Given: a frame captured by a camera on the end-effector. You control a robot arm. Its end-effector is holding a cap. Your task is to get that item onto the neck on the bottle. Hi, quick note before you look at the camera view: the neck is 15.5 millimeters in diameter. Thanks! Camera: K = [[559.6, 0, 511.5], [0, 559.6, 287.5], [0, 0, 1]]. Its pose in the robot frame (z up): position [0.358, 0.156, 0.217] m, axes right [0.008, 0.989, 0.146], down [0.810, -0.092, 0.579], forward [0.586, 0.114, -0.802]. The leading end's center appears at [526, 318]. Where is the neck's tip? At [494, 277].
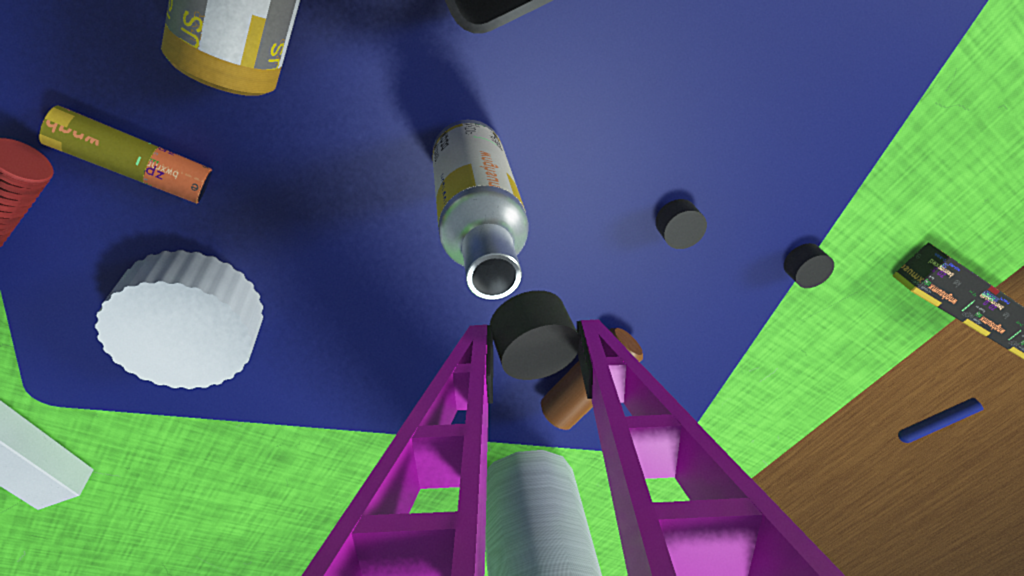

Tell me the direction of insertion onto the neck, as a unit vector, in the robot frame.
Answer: [0.00, 0.00, -1.00]
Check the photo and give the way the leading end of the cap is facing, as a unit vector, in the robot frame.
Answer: [-0.15, -0.14, -0.98]
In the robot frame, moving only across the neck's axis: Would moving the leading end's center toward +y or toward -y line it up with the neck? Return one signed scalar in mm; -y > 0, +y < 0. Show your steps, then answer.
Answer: Move to the right ≈ -5.9 mm, along [-0.18, 0.98, 0.00]
Move further from the camera ≈ -0.7 mm, along [0.98, 0.18, 0.00]
y: -5.9 × 0.98 + -0.7 × 0.18 = -5.9 mm
Final answer: 5.9
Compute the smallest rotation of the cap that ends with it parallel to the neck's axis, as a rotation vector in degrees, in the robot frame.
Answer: [8, -9, 0]
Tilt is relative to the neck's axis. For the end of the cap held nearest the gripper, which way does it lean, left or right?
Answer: right
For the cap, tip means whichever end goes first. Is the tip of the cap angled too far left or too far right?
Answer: Too far left
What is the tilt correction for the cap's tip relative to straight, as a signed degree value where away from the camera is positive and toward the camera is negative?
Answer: +10°
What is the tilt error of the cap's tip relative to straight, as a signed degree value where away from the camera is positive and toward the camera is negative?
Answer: -10°
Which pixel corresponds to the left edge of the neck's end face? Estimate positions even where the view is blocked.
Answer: [467, 284]
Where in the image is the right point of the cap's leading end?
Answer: [563, 306]
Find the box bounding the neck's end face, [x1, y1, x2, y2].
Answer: [466, 254, 521, 299]
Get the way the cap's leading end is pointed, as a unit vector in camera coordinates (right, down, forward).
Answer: [-0.28, -0.68, 0.68]
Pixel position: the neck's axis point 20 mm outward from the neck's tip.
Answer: [503, 322]
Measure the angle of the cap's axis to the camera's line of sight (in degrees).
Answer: 50°
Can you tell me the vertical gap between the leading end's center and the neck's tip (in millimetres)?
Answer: 19.7 mm
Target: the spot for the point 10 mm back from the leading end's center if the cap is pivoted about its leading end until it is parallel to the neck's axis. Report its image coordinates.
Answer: [533, 344]
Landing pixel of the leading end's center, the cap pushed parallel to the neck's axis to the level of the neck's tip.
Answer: [515, 274]
